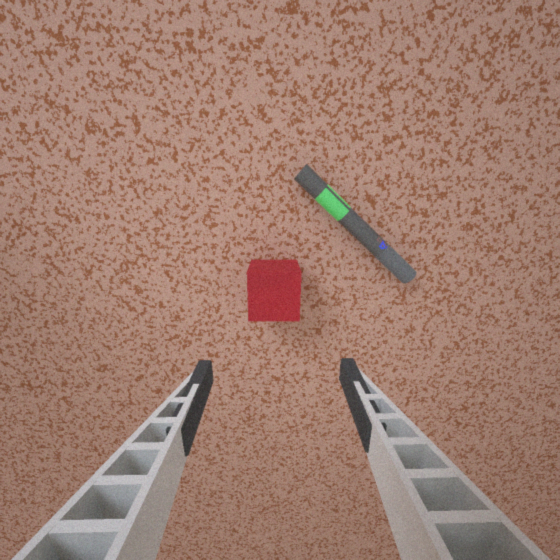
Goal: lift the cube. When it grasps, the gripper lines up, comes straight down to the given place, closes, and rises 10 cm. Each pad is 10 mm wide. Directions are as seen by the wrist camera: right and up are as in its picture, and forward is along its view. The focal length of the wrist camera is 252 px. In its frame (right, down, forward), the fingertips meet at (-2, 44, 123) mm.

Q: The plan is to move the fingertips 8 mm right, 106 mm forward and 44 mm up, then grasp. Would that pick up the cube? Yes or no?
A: No

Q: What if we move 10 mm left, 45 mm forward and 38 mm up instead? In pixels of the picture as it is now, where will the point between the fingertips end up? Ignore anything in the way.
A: (263, 288)

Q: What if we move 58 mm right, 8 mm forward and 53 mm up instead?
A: (388, 262)

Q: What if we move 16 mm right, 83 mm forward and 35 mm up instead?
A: (297, 291)

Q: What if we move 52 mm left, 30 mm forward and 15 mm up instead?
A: (191, 327)
